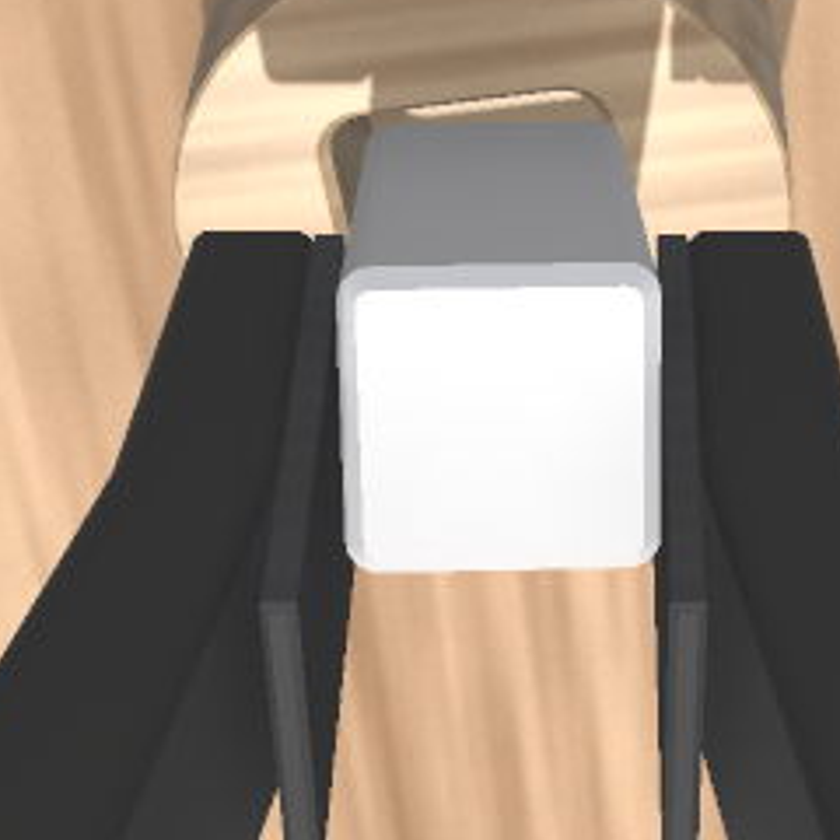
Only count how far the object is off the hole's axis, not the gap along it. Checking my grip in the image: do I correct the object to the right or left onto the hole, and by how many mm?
Left, 1.2 mm

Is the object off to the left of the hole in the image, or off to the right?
It's off to the right.

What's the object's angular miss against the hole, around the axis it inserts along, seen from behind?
8 degrees clockwise

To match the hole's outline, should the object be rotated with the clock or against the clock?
against

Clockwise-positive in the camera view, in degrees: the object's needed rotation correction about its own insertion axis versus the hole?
-8°

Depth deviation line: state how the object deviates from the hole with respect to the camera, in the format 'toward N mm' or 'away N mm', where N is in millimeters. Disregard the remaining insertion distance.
toward 1.3 mm

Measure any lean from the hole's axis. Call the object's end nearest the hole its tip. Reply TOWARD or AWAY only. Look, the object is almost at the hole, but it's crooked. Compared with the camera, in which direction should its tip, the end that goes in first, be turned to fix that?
TOWARD

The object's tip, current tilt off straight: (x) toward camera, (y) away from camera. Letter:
y
